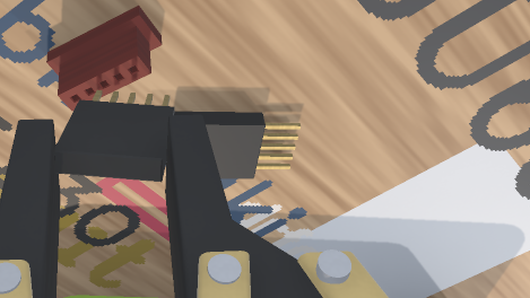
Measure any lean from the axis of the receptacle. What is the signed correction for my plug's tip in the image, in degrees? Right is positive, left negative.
-10°
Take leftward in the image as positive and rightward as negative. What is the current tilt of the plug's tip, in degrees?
-10°
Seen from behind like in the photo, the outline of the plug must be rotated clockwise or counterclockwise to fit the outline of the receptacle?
counterclockwise
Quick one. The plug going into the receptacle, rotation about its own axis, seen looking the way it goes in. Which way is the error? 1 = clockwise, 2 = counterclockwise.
1
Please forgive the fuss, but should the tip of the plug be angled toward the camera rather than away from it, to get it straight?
Yes
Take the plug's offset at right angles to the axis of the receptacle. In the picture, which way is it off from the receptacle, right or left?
right
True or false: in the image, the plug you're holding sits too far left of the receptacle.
False
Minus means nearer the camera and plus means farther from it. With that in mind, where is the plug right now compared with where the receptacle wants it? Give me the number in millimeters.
+1.6 mm
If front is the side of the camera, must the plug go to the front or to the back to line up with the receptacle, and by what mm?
To the front, 1.6 mm.
